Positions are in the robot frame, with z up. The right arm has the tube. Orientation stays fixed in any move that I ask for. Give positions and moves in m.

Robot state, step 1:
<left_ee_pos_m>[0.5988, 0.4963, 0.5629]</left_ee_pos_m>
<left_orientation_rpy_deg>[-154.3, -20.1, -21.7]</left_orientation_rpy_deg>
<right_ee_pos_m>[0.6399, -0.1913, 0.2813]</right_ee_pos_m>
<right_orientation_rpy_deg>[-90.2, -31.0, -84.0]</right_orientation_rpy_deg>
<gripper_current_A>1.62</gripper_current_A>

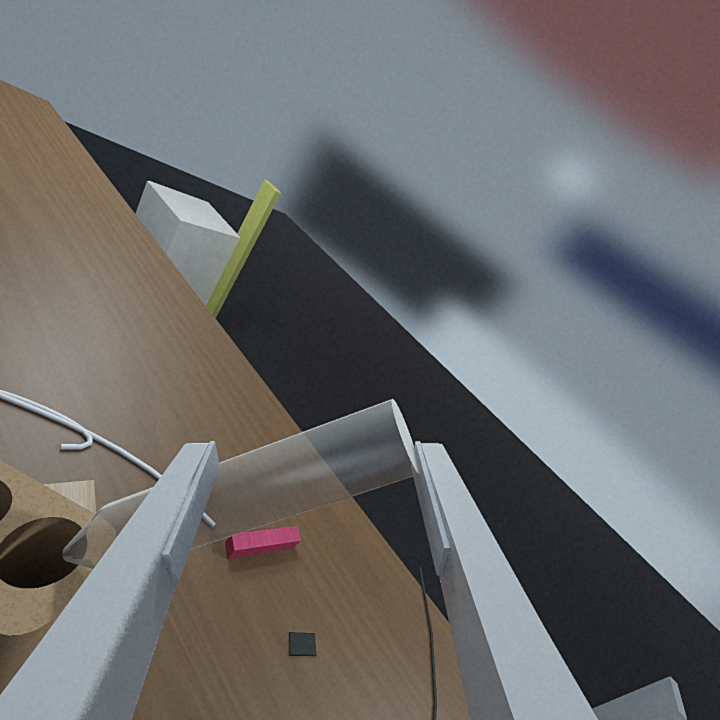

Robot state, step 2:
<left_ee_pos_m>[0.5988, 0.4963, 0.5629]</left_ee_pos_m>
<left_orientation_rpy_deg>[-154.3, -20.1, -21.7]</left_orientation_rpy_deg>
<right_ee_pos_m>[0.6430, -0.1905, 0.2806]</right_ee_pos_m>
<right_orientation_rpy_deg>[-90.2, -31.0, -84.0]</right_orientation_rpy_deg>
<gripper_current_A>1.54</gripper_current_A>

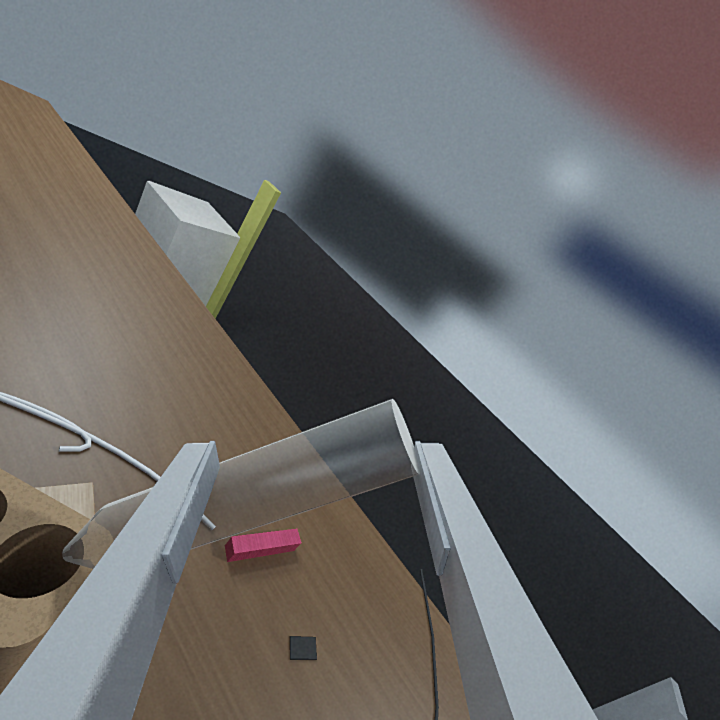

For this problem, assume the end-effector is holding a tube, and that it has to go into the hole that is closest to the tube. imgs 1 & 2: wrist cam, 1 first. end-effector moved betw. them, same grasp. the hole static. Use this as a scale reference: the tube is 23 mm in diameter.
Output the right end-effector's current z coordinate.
0.2806

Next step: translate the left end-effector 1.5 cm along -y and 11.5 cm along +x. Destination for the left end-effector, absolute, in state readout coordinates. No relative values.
[0.7138, 0.4813, 0.5629]
